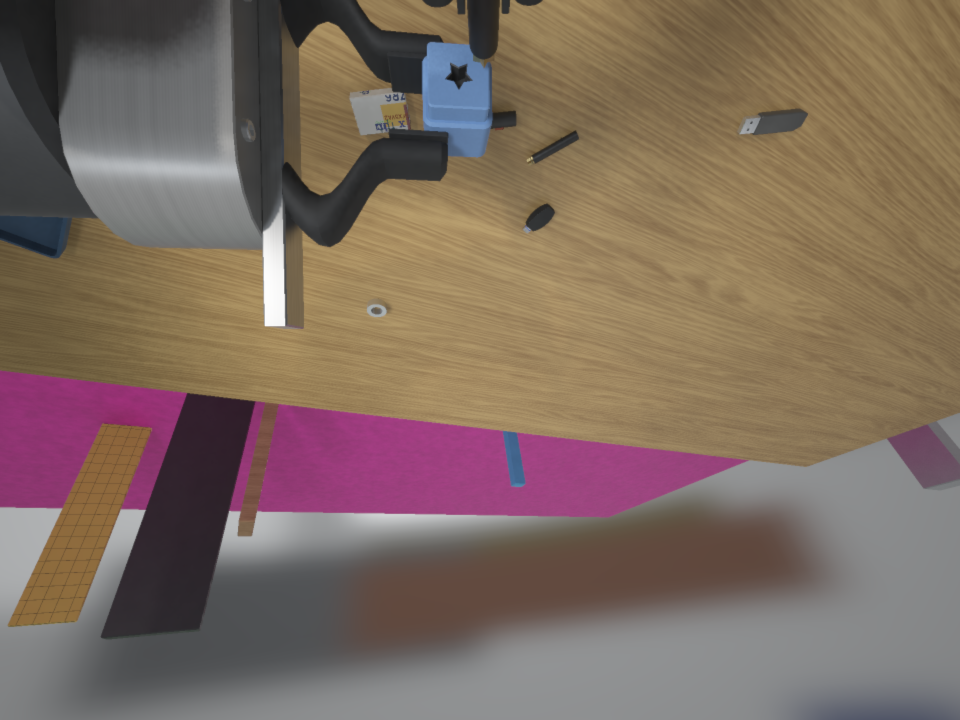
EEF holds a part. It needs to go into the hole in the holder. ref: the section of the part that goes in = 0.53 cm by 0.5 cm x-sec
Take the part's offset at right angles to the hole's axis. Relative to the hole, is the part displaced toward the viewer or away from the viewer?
Away from the viewer
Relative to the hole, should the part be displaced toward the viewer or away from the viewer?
Toward the viewer
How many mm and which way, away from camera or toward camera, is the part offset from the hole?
2 mm away from the camera.
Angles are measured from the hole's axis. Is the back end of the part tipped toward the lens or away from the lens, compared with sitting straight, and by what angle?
Toward the lens, 3°
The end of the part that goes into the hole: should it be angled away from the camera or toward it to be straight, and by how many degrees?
Toward the camera, 3°
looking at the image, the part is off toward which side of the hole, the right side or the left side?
the right side
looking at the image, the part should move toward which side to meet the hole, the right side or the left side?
the left side
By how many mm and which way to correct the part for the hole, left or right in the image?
6 mm left
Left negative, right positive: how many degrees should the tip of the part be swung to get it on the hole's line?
-6°
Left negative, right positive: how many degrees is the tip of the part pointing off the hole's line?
6°
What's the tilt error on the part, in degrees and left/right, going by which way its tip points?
6° right
